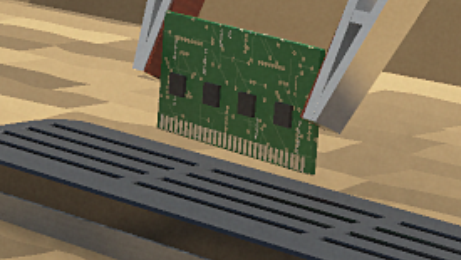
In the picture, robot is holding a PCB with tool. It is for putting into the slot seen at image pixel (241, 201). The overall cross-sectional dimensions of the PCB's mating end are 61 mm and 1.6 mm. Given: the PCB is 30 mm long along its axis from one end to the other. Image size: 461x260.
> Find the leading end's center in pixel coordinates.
(232, 151)
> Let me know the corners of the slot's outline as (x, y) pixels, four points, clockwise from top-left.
(158, 178), (164, 177), (331, 226), (325, 227)
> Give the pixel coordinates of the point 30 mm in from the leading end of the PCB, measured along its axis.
(242, 30)
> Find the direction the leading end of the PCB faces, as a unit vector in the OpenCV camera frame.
[-0.07, 0.98, 0.21]
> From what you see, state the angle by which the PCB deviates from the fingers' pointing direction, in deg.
23.6 deg
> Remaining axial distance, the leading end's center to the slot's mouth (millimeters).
13 mm
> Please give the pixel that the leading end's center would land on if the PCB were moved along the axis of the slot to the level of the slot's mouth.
(230, 203)
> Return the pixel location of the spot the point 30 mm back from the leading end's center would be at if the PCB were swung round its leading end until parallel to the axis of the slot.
(237, 31)
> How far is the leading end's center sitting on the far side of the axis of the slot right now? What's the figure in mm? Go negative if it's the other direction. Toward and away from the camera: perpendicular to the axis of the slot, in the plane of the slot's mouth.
-3
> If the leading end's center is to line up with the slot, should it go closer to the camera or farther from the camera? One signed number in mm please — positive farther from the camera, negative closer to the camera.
3
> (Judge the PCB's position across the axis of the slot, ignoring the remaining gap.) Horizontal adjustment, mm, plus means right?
3 mm
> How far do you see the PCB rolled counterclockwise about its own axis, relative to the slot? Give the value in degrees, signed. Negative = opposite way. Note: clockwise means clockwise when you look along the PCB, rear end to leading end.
-4.5
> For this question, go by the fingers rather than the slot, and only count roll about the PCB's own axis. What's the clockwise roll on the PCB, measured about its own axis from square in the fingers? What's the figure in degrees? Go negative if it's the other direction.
0.0
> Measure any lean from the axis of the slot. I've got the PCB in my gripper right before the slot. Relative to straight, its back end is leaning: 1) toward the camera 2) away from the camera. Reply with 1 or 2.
2
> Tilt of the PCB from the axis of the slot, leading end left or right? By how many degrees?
Left, 2.1 deg
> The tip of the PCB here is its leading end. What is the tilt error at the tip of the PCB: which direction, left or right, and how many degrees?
Left, 2.1°
